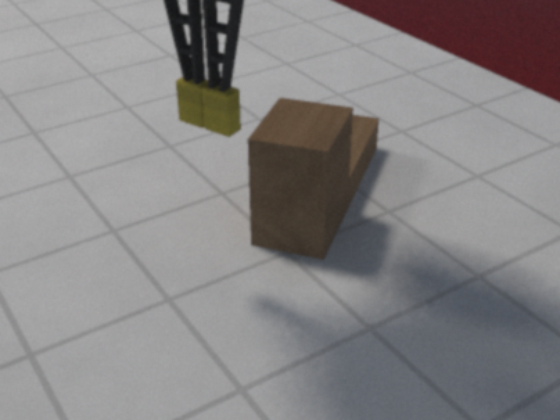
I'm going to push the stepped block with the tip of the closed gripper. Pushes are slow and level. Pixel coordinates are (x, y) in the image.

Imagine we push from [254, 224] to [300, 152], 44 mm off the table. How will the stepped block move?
It slides along with almost no turn.
